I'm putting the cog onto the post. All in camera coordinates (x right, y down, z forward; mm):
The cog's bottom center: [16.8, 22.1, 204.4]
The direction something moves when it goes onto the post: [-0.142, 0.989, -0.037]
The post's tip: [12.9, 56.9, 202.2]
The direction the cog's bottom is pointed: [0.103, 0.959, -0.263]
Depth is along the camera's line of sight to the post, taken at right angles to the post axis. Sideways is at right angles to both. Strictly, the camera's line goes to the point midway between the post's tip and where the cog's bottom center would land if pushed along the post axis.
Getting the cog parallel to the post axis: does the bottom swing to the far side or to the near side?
Far side
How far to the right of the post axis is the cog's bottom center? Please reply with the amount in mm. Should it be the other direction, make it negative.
-1
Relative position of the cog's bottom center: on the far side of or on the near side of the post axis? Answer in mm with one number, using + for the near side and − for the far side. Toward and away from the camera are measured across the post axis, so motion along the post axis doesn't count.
-1
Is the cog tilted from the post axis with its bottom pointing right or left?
Right
